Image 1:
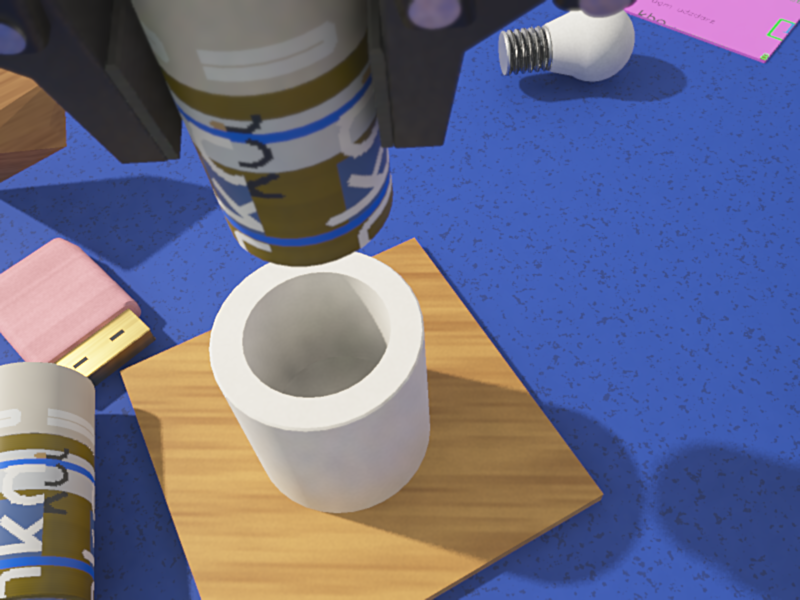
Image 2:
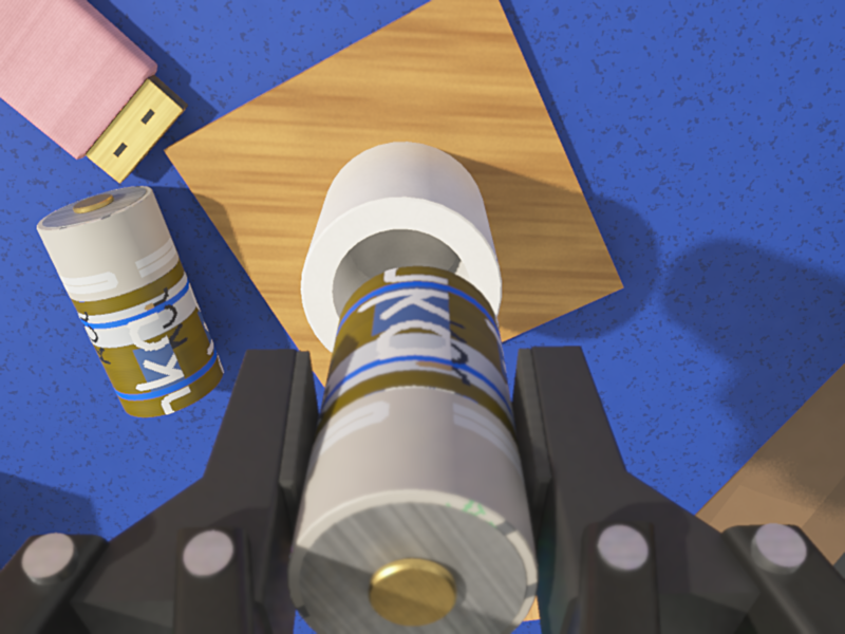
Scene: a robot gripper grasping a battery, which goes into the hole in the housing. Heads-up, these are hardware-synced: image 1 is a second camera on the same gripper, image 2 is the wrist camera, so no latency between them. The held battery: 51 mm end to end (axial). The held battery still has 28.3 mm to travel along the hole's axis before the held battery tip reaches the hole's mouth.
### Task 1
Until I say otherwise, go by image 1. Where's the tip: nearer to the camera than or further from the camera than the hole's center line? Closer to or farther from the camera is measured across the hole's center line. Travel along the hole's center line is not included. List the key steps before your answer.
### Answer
Image 1: tip at (310, 200), hole at (316, 331)
Image 2: tip at (418, 338), hole at (401, 294)
Let g be the gap along the axis, d the offset away from image 1's camera, and s the offset to the right in image 1
s ≈ 4.4 mm
In image 1 it looks 19.7 mm out along the axis: 0.56 g + 0.83 d - 0.02 s = 19.7
In image 2 it looks 6.9 mm out along the axis: 0.43 g - 0.86 d - 0.26 s = 6.9
Solving: g = 28.3 mm, d = 4.8 mm
Answer: Further
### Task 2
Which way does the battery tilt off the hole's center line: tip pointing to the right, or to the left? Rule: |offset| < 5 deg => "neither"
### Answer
neither
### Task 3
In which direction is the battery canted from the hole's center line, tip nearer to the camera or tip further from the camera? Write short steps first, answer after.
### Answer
If it were straight, the battery would be seen about 44° from end-on
It's seen about 42° from end-on
Its rear end leans 44 - 42 = 2° nearer to the camera, so its tip points further from the camera
Answer: Further
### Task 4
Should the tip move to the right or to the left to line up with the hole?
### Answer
Left
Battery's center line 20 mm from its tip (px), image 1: (283, 101)
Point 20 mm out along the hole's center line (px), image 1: (297, 263)
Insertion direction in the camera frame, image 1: [0.06, 0.58, 0.81]
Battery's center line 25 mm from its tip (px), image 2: (416, 436)
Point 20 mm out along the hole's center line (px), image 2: (399, 344)
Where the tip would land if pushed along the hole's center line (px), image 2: (417, 267)
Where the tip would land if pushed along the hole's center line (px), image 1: (334, 304)
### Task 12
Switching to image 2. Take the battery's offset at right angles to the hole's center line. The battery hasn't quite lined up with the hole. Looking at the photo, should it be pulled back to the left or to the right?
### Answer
It should be pulled back to the left.
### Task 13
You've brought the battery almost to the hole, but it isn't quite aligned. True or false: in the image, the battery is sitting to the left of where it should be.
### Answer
False
